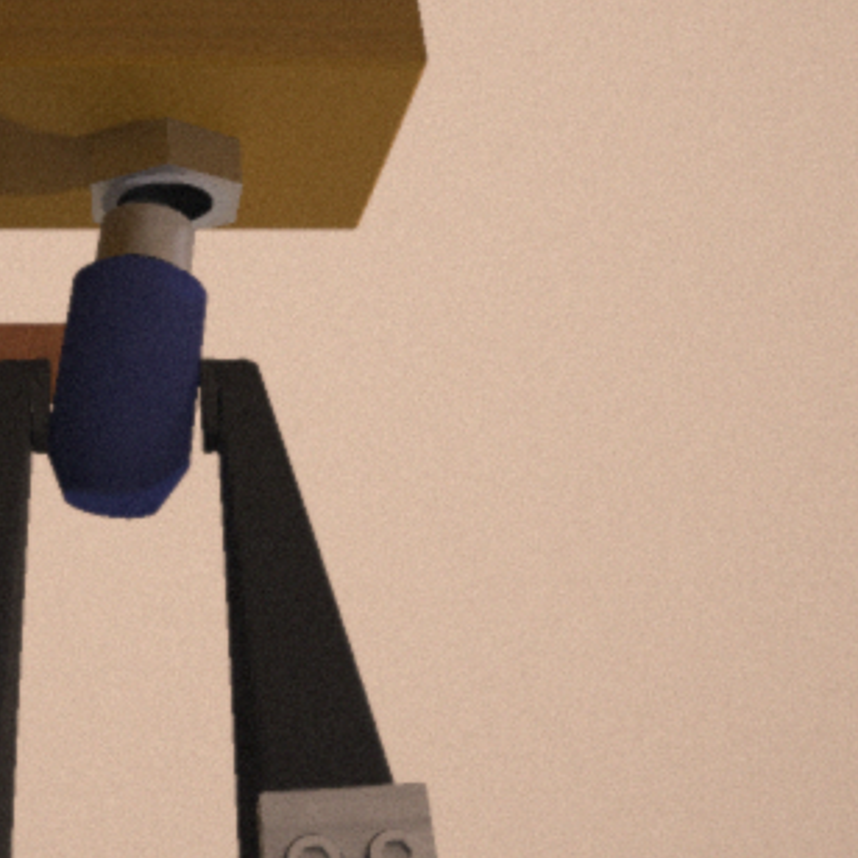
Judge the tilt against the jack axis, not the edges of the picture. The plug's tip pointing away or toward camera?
away
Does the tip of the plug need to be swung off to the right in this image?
No.
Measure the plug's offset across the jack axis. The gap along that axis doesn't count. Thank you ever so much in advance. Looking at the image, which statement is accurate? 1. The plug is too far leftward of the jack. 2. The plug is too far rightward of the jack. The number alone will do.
1
